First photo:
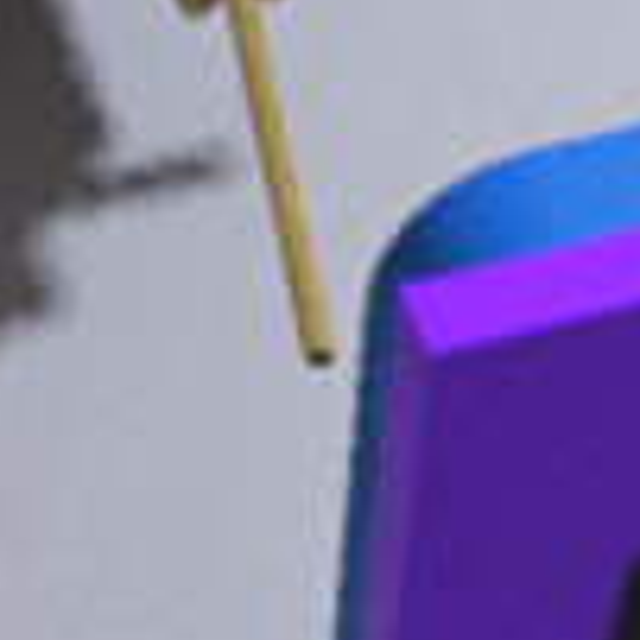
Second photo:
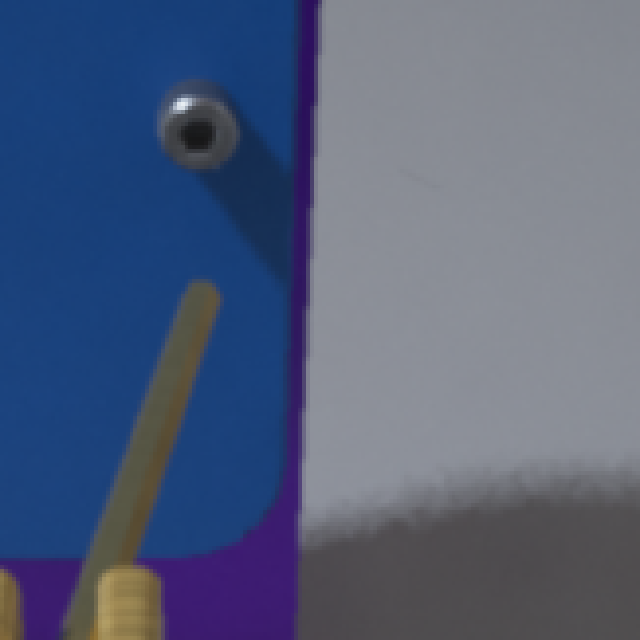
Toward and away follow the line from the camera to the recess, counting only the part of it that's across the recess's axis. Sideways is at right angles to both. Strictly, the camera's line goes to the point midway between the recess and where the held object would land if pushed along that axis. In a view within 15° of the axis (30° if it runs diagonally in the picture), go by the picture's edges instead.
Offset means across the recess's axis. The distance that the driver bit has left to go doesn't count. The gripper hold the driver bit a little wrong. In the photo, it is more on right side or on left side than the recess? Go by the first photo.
Left side

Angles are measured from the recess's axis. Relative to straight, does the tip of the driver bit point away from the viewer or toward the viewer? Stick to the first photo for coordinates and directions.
away

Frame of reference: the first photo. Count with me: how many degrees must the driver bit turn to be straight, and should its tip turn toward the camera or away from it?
2 degrees, toward the camera.

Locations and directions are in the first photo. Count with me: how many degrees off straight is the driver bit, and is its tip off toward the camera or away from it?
2 degrees, away from the camera.

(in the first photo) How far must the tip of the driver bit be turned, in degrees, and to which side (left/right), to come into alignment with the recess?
10 degrees, right

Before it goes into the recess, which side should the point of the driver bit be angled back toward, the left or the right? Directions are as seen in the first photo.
It should be angled back toward the right.

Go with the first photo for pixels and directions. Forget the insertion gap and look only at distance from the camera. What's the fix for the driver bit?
Move it toward the camera.

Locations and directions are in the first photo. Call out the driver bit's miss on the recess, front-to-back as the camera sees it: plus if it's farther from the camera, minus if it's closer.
+3.3 mm

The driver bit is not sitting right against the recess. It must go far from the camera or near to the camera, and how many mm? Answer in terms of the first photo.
Near to the camera, by 3.3 mm.
